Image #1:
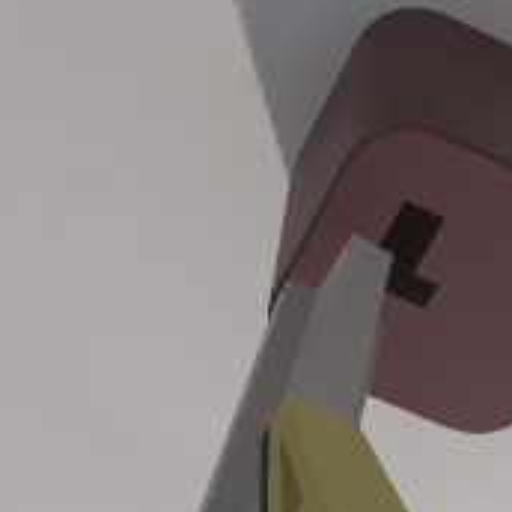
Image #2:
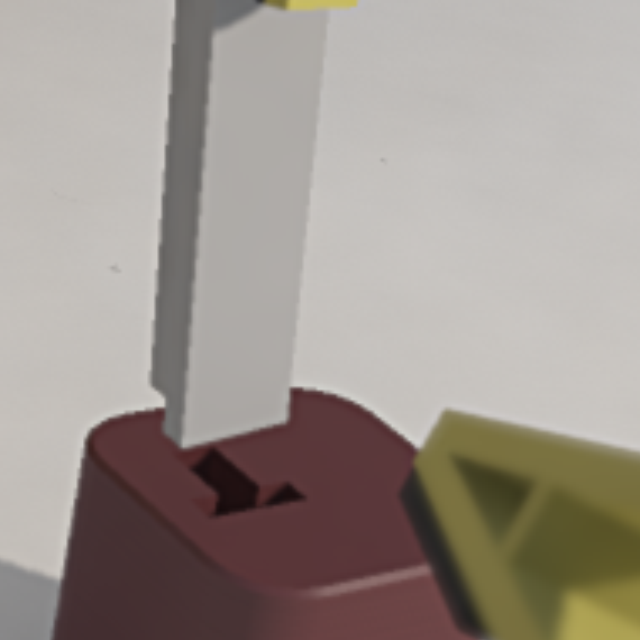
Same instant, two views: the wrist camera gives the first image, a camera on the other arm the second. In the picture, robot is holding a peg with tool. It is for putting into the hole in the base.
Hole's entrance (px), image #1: (402, 249)
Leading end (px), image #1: (347, 284)
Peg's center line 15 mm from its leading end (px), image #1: (329, 348)
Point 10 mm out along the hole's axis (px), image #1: (400, 292)
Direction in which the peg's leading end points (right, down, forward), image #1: [0.19, -0.42, 0.89]
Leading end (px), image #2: (202, 406)
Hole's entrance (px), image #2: (225, 478)
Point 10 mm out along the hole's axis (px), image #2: (242, 398)
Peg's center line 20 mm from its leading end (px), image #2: (216, 235)
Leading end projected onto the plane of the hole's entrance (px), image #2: (185, 494)
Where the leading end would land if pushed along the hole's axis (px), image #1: (352, 239)
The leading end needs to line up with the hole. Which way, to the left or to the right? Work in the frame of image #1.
Right
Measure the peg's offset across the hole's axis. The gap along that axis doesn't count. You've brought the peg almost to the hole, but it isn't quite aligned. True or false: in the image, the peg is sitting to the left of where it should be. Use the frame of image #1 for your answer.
True
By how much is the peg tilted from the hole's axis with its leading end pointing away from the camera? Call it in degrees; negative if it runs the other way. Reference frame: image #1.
+4
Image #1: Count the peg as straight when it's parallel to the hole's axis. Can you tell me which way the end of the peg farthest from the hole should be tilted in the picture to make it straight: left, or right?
Right
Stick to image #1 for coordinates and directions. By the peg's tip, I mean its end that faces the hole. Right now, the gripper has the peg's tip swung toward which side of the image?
Right
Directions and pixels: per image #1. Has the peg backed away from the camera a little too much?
No
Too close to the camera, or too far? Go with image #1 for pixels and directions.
Too close.
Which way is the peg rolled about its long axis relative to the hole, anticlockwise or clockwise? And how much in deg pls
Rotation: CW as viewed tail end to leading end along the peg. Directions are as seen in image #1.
3° clockwise
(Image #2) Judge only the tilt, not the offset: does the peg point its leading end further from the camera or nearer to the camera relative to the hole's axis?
Further
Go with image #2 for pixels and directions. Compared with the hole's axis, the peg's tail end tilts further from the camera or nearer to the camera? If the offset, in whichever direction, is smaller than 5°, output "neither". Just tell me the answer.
neither
